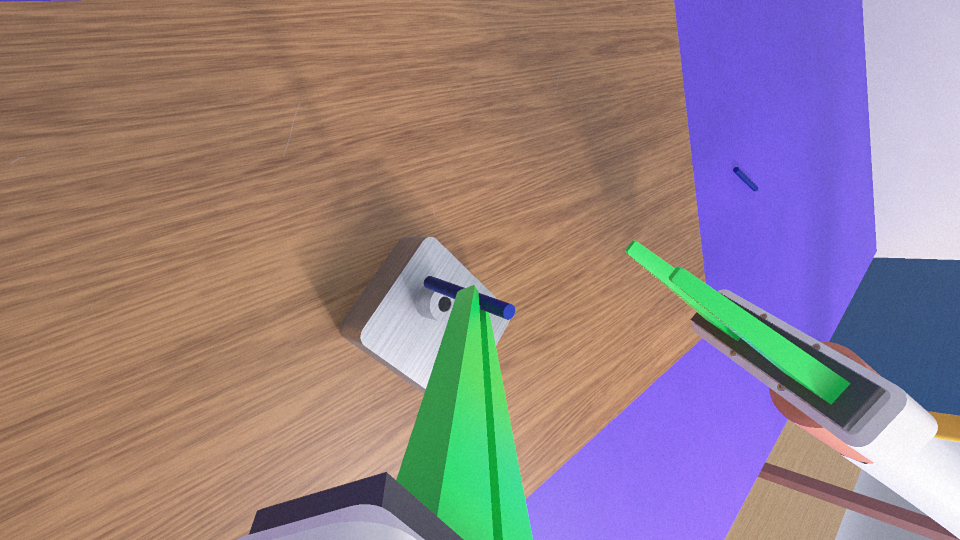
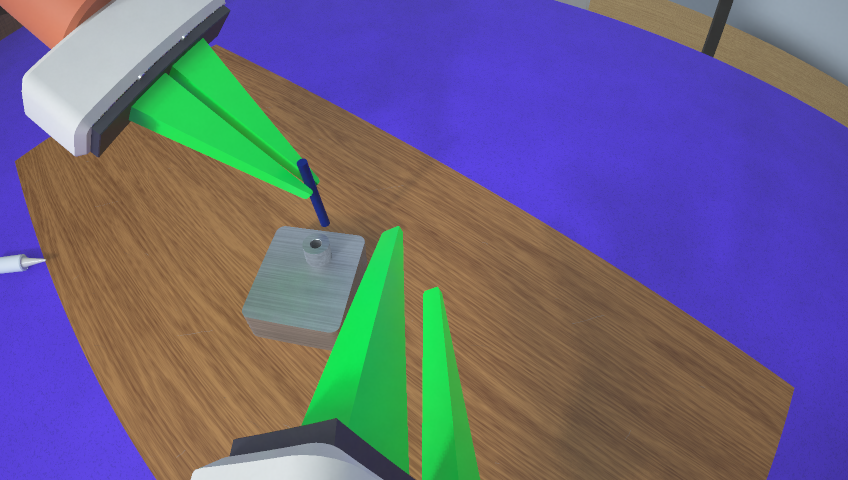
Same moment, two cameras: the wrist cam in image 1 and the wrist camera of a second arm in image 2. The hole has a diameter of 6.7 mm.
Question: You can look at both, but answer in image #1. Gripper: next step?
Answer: Swing the gripped peg's back end 7° toward the top of the picture and 2° toward the viewer, pivoting on its tip. Move the gripped peg 8 mm toward the bottom of the picture and 11 mm away from the viewer. Then slide it straight in.
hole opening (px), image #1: [444, 304]
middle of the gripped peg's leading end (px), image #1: [429, 282]
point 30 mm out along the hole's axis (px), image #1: [489, 312]
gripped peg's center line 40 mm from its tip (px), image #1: [492, 305]
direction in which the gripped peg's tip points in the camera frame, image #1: [-0.64, -0.20, 0.74]
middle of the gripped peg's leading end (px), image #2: [325, 223]
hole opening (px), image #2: [315, 243]
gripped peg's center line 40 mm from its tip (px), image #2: [306, 174]
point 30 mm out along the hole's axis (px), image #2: [307, 205]
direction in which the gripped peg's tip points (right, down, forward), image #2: [0.08, 0.59, 0.80]
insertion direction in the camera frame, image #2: [-0.02, 0.65, 0.76]
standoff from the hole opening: 2 mm
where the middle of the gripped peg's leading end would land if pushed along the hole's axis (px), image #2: [325, 225]
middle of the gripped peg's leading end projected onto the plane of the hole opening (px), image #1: [426, 281]
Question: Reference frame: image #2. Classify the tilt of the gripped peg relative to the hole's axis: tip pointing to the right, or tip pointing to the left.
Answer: right
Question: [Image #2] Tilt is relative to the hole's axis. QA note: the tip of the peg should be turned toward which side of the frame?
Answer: Left
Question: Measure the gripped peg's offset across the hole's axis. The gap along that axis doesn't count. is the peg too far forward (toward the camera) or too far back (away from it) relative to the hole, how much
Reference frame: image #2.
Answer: too far back, 12 mm
